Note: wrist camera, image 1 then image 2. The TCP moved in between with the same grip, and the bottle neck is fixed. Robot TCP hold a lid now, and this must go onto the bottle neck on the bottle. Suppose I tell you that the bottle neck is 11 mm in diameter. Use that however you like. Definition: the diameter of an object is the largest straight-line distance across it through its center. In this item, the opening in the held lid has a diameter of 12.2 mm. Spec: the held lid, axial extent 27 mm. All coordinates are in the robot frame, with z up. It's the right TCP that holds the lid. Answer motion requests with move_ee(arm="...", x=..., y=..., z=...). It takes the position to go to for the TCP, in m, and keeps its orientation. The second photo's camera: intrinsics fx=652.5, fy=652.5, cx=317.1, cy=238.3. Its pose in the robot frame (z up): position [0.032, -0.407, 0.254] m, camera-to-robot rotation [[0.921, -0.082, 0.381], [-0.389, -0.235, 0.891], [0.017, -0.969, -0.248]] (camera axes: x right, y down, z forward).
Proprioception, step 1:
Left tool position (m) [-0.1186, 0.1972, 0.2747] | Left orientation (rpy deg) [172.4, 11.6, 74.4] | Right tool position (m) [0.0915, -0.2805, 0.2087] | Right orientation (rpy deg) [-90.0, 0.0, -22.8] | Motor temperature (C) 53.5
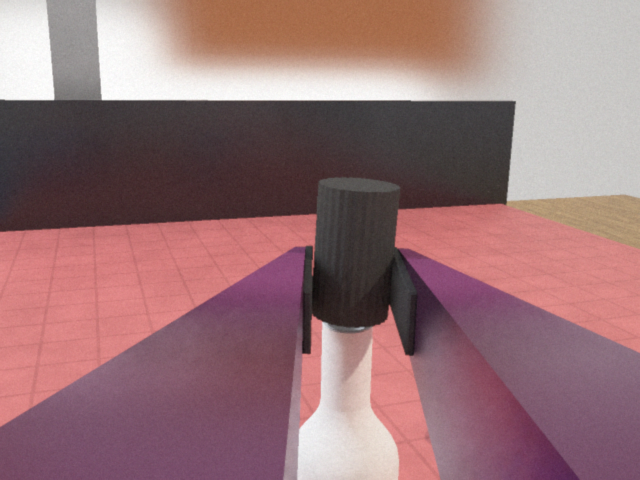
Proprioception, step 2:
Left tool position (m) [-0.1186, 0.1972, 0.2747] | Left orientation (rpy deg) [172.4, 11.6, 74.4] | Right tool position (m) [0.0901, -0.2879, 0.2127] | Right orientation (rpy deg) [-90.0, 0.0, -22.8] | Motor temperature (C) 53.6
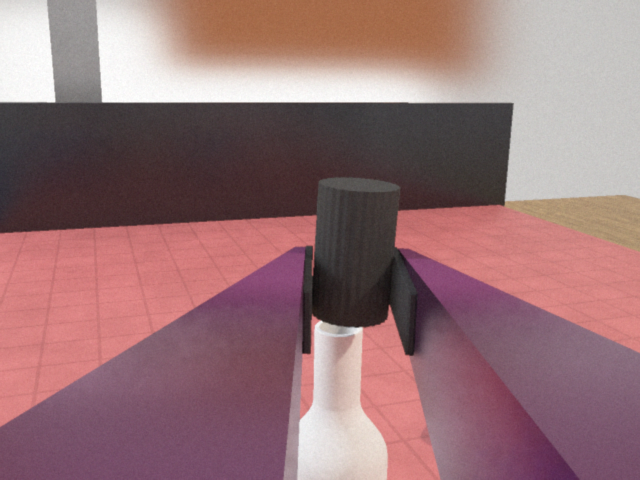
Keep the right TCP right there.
move_ee(arm="right", x=0.0901, y=-0.2879, z=0.2127)

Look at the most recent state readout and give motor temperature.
53.6 C
